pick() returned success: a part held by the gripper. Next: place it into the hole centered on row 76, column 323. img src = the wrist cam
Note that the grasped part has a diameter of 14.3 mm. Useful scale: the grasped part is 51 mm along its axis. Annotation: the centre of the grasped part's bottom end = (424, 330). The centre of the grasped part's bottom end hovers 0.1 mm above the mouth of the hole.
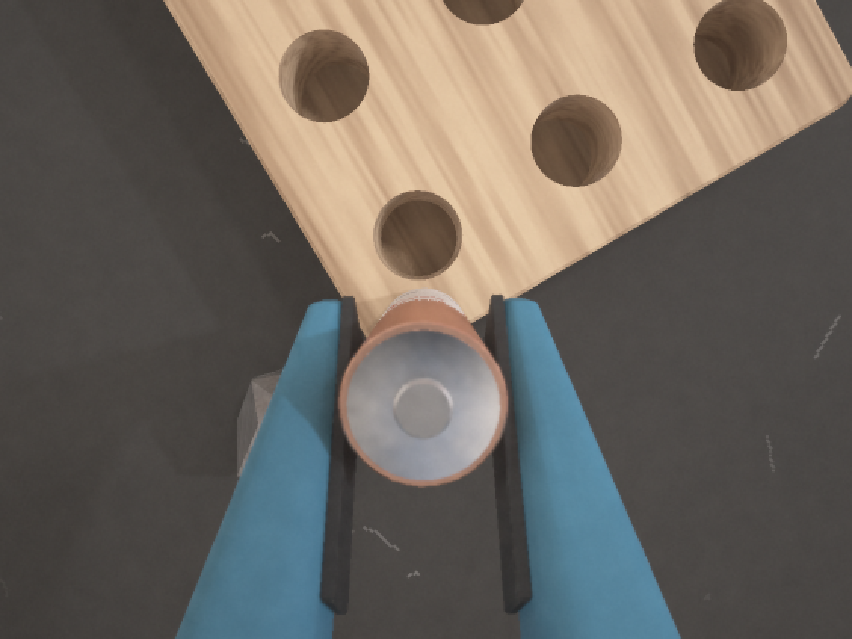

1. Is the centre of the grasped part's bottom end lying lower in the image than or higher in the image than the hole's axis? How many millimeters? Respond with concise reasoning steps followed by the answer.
Lower end at (424, 330), hole at (323, 76)
Gap along the axis ≈ 0.1 mm
Pushed straight in, it lands at (424, 330)
Its miss has a component of 254.4 px down in the image
Scale that way ≈ 6.14 px/mm
Offset = 254.4 / 6.14 = 41.4 mm
Answer: 41.4 mm lower

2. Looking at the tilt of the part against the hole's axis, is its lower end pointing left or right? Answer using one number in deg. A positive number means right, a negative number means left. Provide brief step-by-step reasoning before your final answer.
Lower end at (424, 330)
50 mm back along its center line: (423, 406)
If it were straight, that would be at (423, 406)
The difference has a component of 0.0 px left
At about 11.89 px/mm, that's 0.0 / 11.89 = 0.0 mm
Its rear end leans asin(0.0 / 50) = 0° that way
Answer: 0

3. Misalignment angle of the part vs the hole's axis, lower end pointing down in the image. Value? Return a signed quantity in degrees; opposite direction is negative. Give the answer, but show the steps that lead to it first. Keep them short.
Lower end at (424, 330)
50 mm back along its center line: (423, 406)
If it were straight, that would be at (423, 406)
The difference has a component of 0.0 px up in the image
At about 11.7 px/mm, that's 0.0 / 11.7 = 0.0 mm
Its rear end leans asin(0.0 / 50) = 0° that way
Answer: 0
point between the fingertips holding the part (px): (422, 317)
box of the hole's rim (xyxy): [278, 29, 368, 122]
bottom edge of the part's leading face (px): (424, 373)
